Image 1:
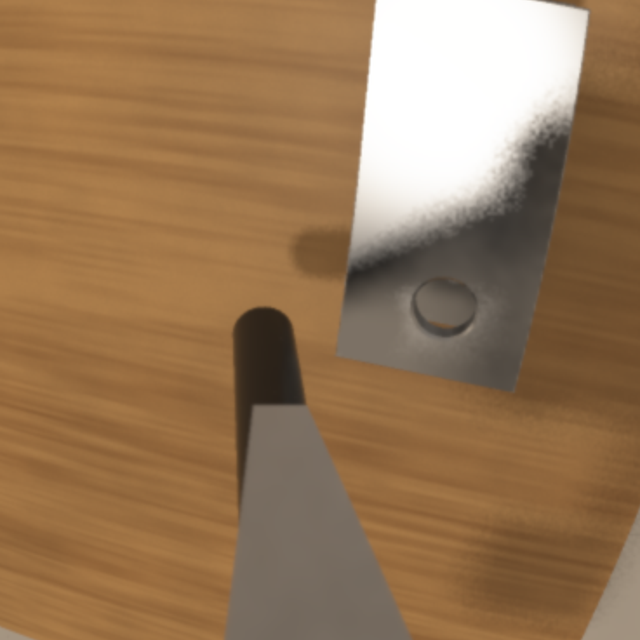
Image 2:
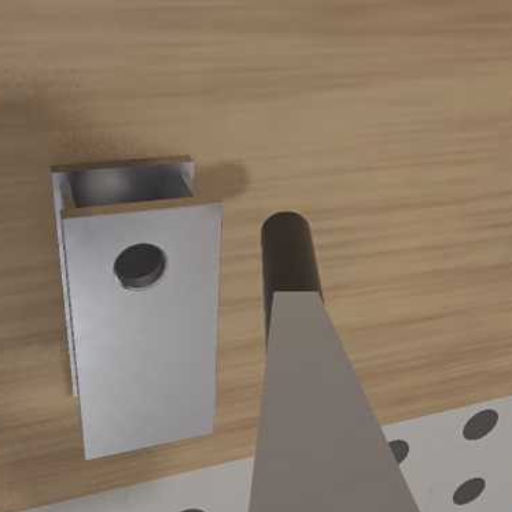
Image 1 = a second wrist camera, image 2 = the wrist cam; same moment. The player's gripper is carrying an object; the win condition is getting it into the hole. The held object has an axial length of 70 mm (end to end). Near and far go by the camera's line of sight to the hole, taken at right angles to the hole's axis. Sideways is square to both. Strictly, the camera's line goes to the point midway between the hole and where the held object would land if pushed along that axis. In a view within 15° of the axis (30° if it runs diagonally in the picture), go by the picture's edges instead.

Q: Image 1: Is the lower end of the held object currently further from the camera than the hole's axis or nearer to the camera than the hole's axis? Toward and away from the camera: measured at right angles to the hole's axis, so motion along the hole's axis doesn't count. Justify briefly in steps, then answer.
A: Image 1: tip at [263, 334], hole at [444, 309]
Image 2: tip at [285, 233], hole at [141, 267]
Let g be the gap along the axis, d the offset away from image 1's camera, and s the offset to the right in image 1
s ≈ -36.6 mm
In image 1 it looks 14.0 mm out along the axis: 0.4 g + 0.89 d + 0.22 s = 14.0
In image 2 it looks 5.8 mm out along the axis: 0.54 g - 0.72 d - 0.43 s = 5.8
Solving: g = 9.1 mm, d = 20.7 mm
=> further
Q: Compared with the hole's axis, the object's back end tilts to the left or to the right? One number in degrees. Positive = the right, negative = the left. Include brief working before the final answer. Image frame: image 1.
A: Tip at [263, 334]
20 mm back along its center line: [267, 377]
If it were straight, that would be at [237, 372]
The difference has a component of 29.6 px to the right
At about 4.63 px/mm, that's 29.6 / 4.63 = 6.4 mm
Its back end leans asin(6.4 / 20) = 19° that way, so its tip points to the left
=> 19
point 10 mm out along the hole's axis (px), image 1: [440, 327]
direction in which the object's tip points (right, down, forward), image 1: [0.00, -0.48, 0.88]
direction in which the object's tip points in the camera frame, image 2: [0.00, -0.48, 0.88]
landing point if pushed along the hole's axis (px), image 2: [274, 219]
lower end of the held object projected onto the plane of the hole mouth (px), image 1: [273, 318]
